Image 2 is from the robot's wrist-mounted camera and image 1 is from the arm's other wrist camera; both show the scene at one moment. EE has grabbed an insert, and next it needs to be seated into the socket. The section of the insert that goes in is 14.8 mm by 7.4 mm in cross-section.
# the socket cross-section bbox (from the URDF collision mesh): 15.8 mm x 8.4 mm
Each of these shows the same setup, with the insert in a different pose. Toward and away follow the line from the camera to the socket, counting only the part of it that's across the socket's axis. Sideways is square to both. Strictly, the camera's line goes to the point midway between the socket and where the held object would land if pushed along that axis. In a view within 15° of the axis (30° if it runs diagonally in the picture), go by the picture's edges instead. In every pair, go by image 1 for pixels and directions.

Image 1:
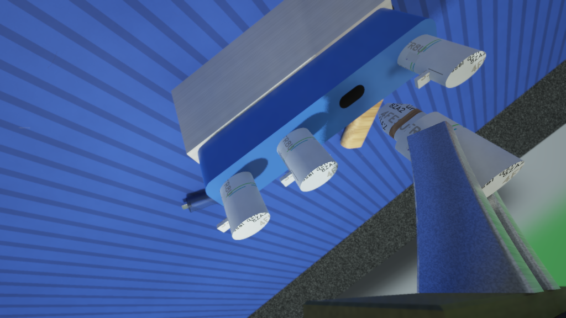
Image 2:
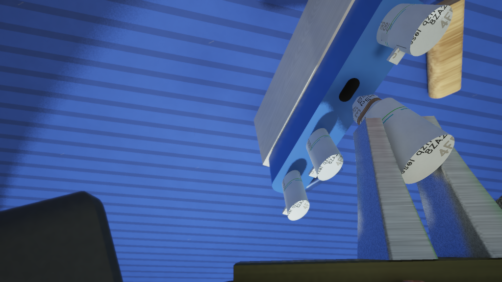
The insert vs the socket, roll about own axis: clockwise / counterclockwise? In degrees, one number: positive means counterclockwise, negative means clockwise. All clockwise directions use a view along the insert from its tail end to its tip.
2
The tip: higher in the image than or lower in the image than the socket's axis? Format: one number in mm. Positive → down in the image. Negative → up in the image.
-3.7
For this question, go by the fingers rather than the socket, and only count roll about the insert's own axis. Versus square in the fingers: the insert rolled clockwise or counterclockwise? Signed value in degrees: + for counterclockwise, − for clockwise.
-22
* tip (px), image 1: (383, 108)
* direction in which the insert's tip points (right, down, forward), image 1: [-0.40, -0.59, 0.70]

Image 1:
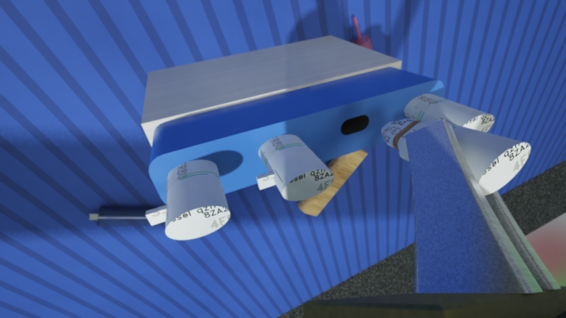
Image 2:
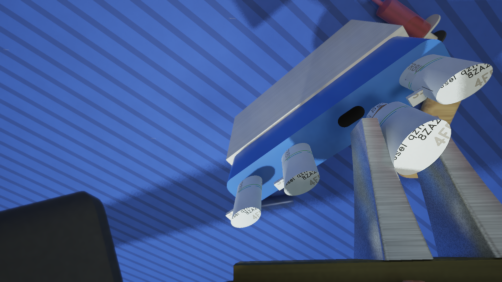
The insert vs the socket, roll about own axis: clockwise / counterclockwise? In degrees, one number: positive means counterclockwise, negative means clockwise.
24
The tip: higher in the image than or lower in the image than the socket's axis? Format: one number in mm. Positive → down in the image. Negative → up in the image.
-6.4
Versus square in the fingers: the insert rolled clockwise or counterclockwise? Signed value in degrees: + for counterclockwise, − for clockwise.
-27
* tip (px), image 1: (386, 127)
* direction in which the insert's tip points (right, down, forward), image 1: [-0.32, -0.34, 0.88]

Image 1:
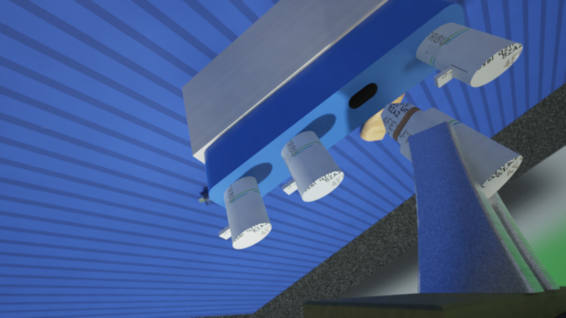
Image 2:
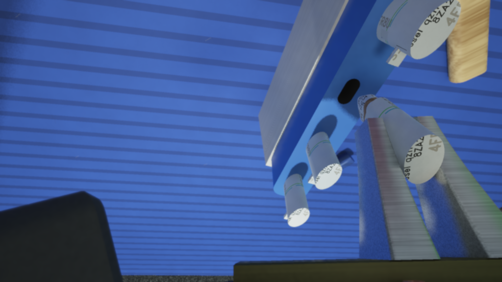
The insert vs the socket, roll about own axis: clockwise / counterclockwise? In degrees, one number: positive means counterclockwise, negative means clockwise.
33
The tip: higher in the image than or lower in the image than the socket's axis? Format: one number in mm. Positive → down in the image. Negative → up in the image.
-1.6
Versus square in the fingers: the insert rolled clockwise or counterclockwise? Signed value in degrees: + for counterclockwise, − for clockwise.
13
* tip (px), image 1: (385, 110)
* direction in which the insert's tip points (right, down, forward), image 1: [-0.36, -0.58, 0.74]
